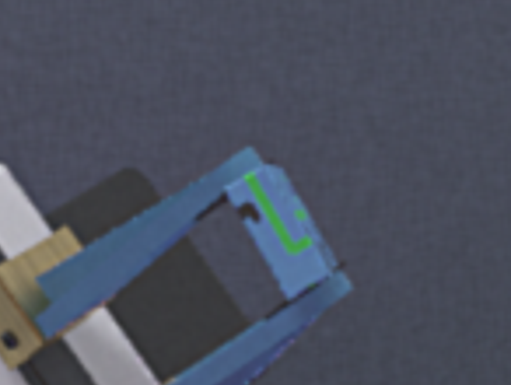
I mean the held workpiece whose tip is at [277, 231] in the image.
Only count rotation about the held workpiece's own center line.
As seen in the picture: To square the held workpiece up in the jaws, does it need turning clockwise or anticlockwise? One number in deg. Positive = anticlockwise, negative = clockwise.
+6
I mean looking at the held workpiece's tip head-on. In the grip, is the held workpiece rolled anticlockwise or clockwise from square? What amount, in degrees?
Clockwise, 6 degrees
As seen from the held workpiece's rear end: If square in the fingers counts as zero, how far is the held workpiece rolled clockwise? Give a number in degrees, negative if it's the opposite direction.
-6
